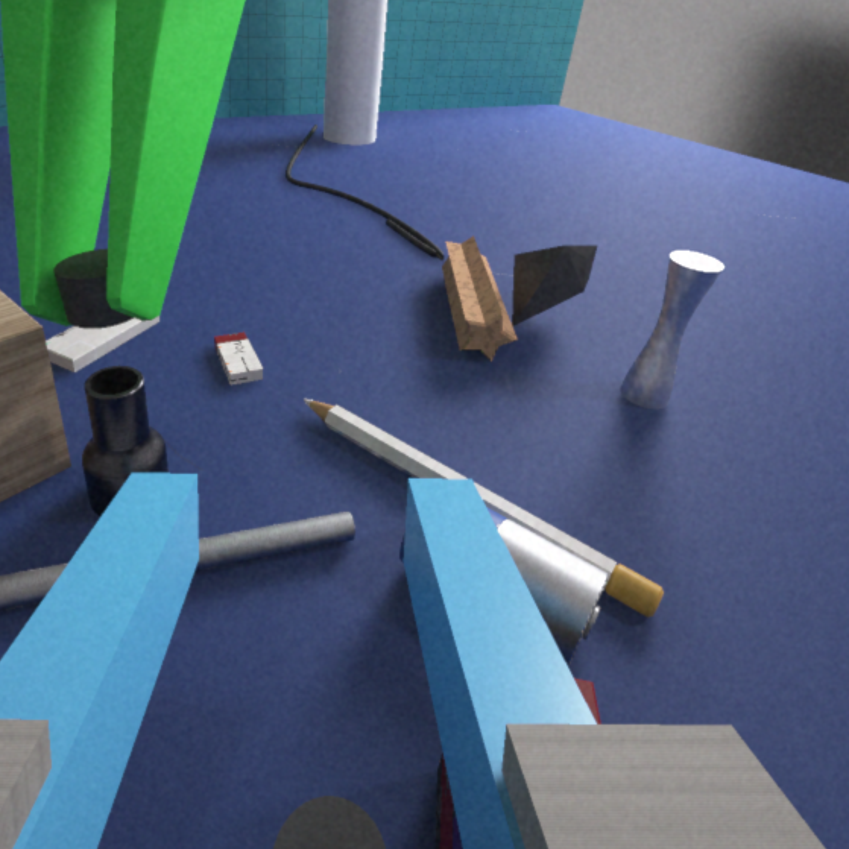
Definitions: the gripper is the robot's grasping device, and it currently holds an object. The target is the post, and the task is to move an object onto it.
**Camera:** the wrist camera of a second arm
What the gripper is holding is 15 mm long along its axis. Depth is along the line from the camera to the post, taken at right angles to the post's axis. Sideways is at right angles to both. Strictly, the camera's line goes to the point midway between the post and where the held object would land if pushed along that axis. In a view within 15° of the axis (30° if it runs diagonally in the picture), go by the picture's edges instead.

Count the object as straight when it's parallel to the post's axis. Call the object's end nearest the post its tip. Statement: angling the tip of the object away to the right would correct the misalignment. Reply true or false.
false
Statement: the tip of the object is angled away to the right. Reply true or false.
true
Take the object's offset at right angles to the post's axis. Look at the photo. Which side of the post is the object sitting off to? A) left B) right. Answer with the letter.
B
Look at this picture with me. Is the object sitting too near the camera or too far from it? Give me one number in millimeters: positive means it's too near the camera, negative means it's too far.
-3.8 mm
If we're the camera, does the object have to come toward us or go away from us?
toward us
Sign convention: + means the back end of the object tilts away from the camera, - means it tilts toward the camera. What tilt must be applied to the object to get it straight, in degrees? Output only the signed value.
-3.7
